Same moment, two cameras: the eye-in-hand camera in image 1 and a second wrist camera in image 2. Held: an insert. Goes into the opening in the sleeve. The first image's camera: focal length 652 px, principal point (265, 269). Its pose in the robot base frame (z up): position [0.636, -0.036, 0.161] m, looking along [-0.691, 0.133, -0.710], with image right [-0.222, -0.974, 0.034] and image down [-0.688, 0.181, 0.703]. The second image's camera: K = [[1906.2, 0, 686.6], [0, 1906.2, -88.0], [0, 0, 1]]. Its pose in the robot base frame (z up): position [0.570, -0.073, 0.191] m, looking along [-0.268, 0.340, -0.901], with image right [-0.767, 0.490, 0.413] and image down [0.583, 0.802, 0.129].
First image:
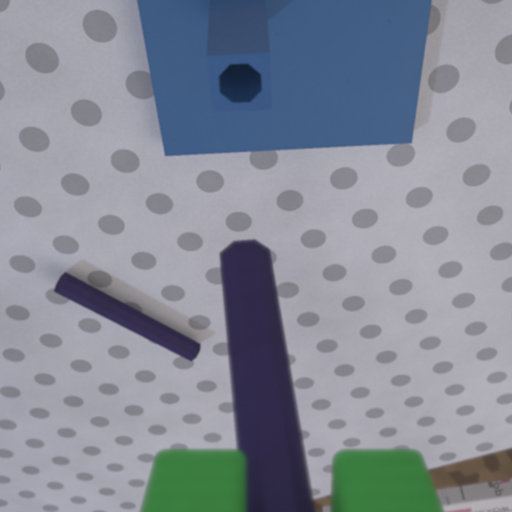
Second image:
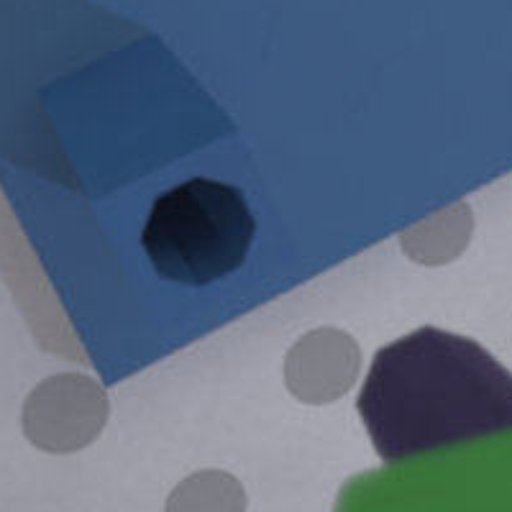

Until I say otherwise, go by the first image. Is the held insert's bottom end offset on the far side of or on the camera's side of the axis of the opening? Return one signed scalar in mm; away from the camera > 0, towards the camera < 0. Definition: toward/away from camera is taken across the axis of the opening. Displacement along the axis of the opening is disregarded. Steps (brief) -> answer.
The first image: tip at (245, 258), opening at (240, 83)
The second image: tip at (426, 395), opening at (199, 231)
Let g be the gap along the axis, d the offset away from the first image's camera, and s the offset to the right in the first image
s ≈ 0.4 mm
In the first image it looks 25.9 mm out along the axis: 0.48 g + 0.88 d = 25.9
In the second image it looks 5.6 mm across the axis (right is positive): 0.99 d + 0.16 s = 5.6
Solving: g = 43.7 mm, d = 5.6 mm
Final answer: 5.6
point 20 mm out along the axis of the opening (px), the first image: (240, 141)
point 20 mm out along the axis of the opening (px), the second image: (252, 314)
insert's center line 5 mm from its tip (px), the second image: (449, 421)
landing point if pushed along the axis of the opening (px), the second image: (265, 196)
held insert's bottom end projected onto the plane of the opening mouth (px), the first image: (242, 108)

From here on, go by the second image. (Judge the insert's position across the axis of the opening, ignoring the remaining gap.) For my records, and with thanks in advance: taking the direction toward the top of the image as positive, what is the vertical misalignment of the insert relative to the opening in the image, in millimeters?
+2.2 mm

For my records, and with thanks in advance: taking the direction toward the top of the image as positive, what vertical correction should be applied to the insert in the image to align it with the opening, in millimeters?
-2.2 mm
